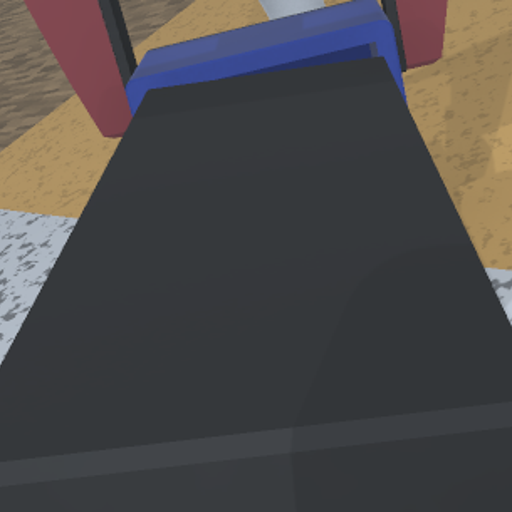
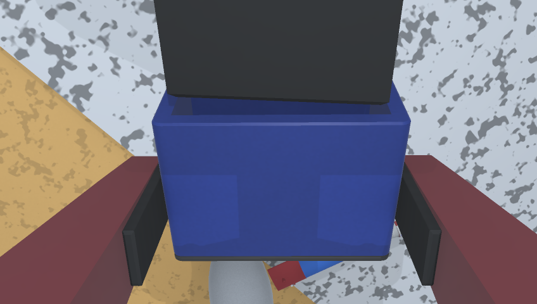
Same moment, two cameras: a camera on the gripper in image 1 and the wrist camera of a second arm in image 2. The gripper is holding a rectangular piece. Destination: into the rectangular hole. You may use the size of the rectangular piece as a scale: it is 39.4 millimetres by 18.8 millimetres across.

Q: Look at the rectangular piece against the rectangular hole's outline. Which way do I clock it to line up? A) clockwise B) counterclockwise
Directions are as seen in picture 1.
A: B

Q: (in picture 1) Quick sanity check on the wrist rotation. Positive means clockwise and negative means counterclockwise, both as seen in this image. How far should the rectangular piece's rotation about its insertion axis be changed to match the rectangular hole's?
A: -5°
